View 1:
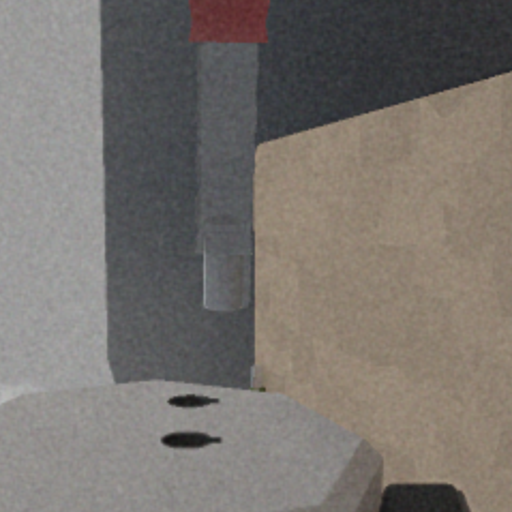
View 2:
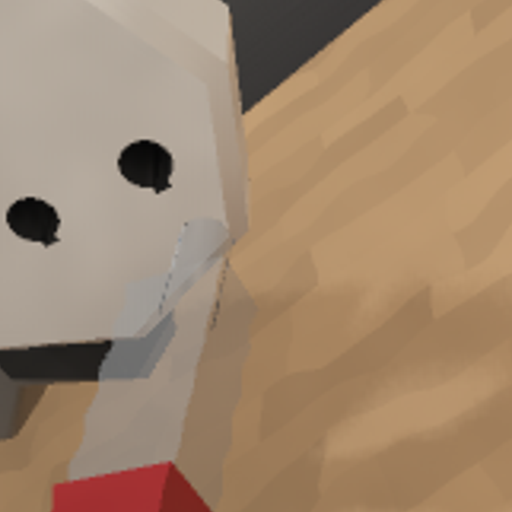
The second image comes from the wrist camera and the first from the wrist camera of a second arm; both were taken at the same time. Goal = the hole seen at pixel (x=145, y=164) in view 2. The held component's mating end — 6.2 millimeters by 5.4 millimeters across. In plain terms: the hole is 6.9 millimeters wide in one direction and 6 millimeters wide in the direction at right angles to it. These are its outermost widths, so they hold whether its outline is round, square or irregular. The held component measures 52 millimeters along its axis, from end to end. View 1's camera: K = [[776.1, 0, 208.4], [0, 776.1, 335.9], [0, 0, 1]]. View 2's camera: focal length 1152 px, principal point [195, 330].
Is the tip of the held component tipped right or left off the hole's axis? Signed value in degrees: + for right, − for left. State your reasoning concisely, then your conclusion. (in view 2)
Tip at [207, 237]
30 mm back along its center line: [147, 473]
If it were straight, that would be at [198, 453]
The difference has a component of 48.9 px left
At about 12.23 px/mm, that's 48.9 / 12.23 = 4.0 mm
Its rear end leans asin(4.0 / 30) = 8° that way, so its tip points right
Final answer: 8
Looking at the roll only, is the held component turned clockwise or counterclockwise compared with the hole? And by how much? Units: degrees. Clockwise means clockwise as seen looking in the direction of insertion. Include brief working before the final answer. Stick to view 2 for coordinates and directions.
Across its tip, its midline runs from [184, 243] to [230, 230]
Matched to the hole, that would run from [185, 244] to [230, 229]
So it's rolled about 2° clockwise
Final answer: 2° clockwise
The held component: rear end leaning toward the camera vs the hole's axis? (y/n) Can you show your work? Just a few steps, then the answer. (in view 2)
If it were straight, the held component would be seen about 36° from end-on
It's seen about 42° from end-on
Its rear end leans 42 - 36 = 6° away from the camera, so its tip points toward the camera
Final answer: no
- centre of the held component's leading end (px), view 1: [223, 305]
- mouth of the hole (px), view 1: [190, 401]
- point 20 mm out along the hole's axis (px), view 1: [189, 248]
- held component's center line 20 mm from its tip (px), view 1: [226, 155]
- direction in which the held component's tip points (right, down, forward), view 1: [-0.01, 0.93, 0.38]
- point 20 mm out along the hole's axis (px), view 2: [132, 277]
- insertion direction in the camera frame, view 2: [0.03, -0.65, 0.76]
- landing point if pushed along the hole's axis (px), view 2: [209, 173]
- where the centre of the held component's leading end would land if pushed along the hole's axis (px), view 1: [222, 389]
